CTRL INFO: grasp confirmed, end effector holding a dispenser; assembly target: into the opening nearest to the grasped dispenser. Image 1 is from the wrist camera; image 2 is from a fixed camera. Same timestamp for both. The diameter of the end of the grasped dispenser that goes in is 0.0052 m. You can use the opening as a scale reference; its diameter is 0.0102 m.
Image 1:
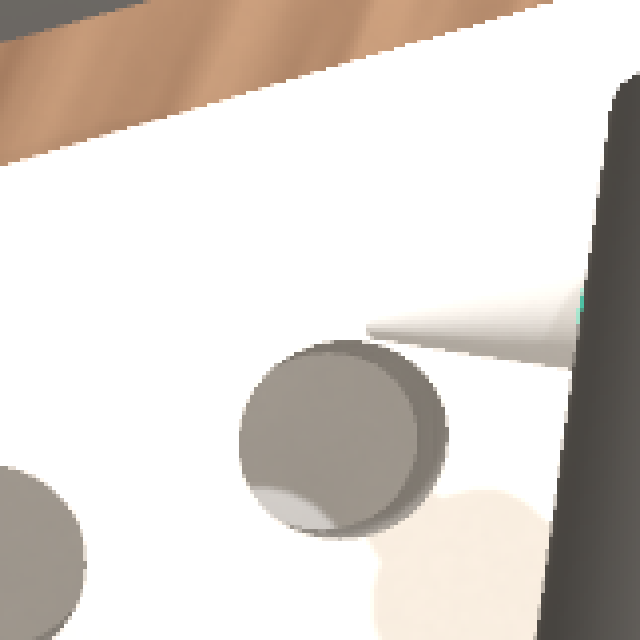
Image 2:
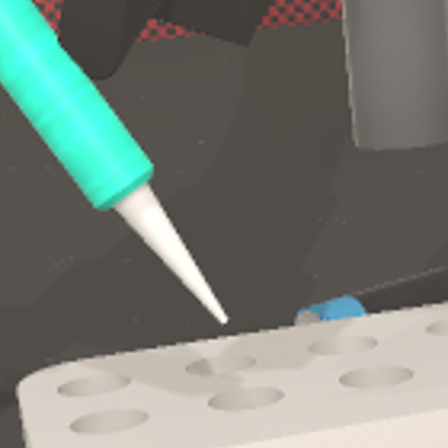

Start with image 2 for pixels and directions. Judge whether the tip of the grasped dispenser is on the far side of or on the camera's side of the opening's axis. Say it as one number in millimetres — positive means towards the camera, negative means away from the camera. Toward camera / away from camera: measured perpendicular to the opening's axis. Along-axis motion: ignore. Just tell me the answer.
5.0

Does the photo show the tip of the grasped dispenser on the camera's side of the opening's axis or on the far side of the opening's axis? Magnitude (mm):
camera's side, 5.0 mm

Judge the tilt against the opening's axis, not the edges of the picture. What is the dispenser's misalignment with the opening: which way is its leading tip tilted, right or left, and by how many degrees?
Right, 30 degrees

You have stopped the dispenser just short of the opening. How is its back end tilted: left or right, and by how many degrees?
Left, 30°

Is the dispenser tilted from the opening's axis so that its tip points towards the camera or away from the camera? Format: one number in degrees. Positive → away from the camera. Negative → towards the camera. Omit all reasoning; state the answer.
-7

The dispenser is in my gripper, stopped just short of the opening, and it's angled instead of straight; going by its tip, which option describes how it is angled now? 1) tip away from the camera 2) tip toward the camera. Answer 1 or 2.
2
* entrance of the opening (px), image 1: (344, 439)
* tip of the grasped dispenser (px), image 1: (374, 328)
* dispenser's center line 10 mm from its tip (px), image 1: (505, 325)
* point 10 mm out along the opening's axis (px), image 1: (356, 438)
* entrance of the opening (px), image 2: (245, 398)
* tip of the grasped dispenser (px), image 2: (225, 321)
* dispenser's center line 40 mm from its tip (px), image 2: (30, 61)
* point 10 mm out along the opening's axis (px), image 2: (237, 325)
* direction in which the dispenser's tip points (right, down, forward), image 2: [0.58, 0.80, 0.18]
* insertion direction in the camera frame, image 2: [0.08, 0.96, 0.27]
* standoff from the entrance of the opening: 12.0 mm
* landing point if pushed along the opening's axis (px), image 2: (235, 411)
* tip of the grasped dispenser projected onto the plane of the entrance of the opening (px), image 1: (359, 337)
